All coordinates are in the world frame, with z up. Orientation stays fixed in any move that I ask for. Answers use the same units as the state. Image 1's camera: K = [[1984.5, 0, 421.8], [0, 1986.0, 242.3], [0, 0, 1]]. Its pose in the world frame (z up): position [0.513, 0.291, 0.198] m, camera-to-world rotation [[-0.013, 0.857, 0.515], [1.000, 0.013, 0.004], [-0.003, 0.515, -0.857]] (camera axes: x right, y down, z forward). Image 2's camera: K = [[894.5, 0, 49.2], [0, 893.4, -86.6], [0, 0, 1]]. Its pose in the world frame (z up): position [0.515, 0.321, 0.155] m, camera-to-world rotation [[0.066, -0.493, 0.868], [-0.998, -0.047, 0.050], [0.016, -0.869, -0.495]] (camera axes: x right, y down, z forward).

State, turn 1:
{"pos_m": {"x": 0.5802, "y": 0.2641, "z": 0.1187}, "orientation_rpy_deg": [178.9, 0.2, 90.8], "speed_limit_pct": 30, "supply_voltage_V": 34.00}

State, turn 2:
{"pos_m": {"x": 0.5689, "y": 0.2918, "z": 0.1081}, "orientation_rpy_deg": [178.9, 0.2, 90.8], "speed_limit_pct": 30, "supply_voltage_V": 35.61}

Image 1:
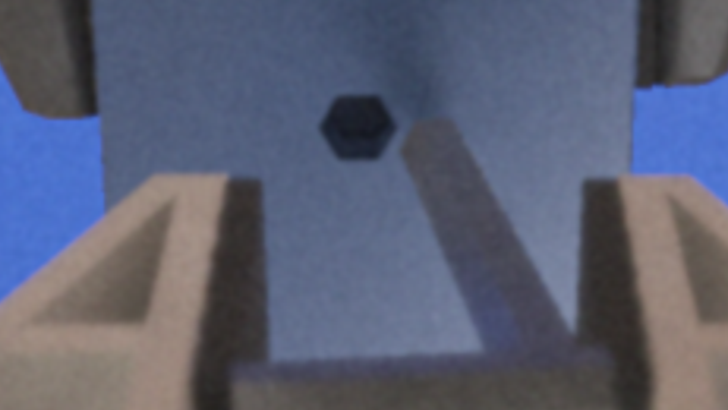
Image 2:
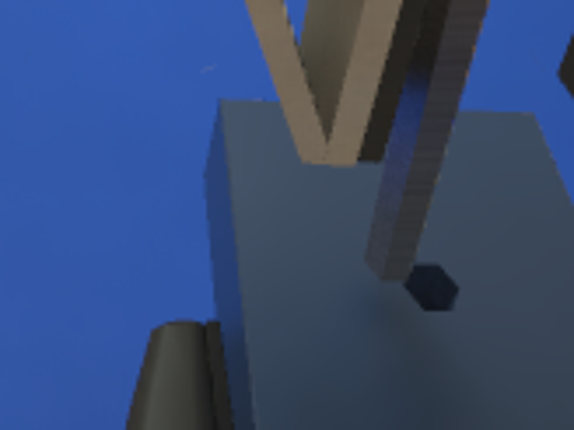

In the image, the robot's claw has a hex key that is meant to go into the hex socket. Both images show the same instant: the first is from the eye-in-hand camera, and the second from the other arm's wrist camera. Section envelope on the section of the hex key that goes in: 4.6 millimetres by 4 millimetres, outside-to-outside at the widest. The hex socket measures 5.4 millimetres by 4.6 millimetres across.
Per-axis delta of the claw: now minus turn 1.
{"x": -0.0113, "y": 0.0277, "z": -0.0106}
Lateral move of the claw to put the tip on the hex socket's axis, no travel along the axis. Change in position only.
{"x": -0.0001, "y": -0.0050, "z": 0.0000}
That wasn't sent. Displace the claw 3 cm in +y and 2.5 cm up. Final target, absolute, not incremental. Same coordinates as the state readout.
{"x": 0.5689, "y": 0.3218, "z": 0.1331}
